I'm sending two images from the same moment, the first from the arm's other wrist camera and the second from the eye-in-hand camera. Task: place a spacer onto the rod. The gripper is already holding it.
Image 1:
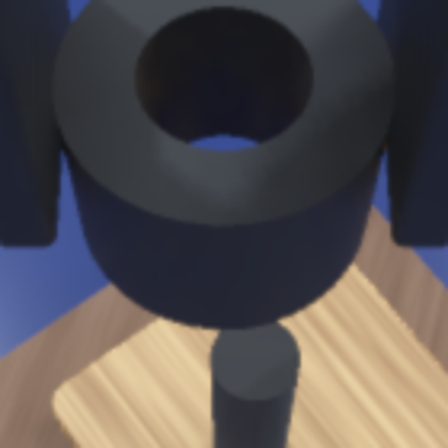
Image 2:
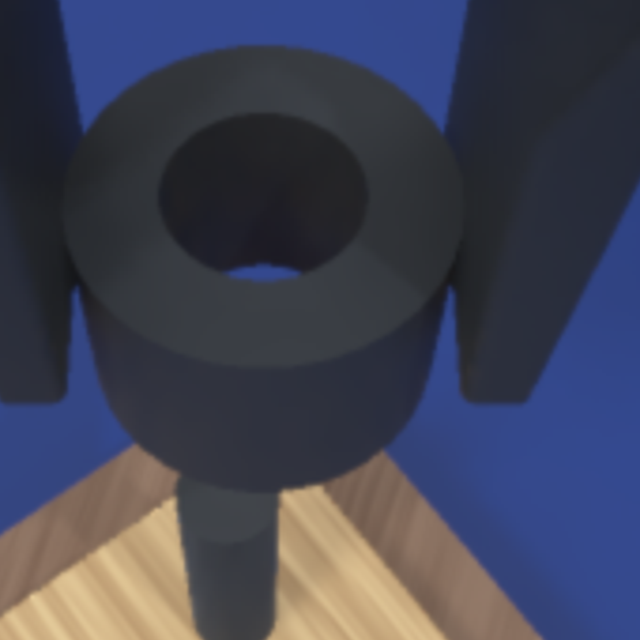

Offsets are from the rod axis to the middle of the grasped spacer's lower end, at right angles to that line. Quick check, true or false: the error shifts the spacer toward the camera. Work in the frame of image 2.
True
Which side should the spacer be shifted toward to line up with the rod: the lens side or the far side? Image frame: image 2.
the far side
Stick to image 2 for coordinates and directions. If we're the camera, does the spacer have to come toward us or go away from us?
away from us
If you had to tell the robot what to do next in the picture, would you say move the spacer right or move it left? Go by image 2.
I'd say move it left.
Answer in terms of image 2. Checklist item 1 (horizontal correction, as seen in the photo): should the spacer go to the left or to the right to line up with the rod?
Left
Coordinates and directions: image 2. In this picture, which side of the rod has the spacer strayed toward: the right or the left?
It has strayed toward the right.
